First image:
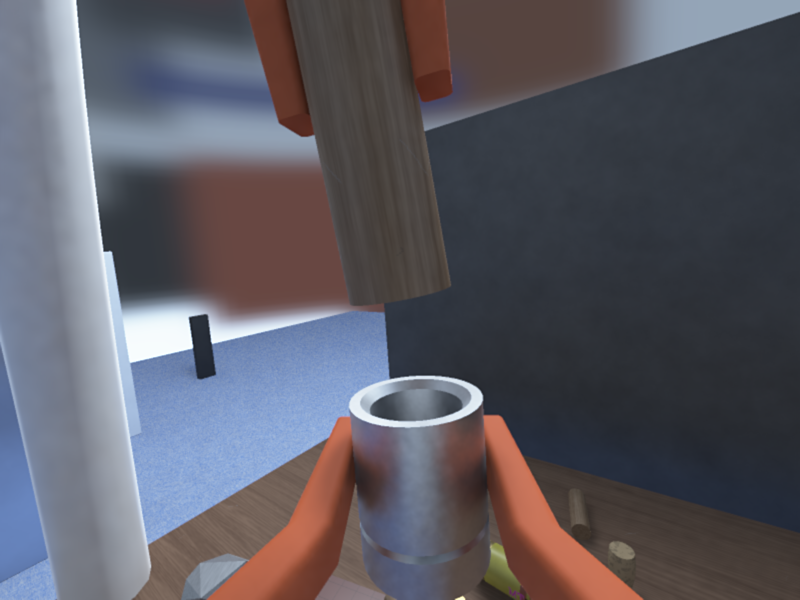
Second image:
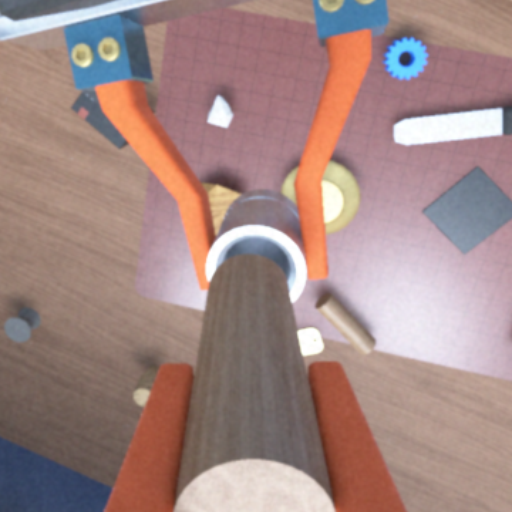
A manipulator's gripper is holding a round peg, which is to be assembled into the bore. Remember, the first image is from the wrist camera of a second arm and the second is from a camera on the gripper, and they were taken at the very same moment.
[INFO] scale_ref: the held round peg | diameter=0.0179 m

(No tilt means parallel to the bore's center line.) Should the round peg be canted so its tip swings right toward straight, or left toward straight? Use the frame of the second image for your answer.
Right

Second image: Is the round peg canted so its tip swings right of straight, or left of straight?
Left

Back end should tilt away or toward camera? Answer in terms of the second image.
away

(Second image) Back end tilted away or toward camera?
toward

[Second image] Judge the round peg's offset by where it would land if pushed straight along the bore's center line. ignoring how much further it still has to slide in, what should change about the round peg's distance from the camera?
make it farther

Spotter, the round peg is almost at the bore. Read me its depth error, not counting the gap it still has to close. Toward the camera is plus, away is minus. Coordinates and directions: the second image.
+6 mm

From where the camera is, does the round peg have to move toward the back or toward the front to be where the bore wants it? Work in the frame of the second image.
back
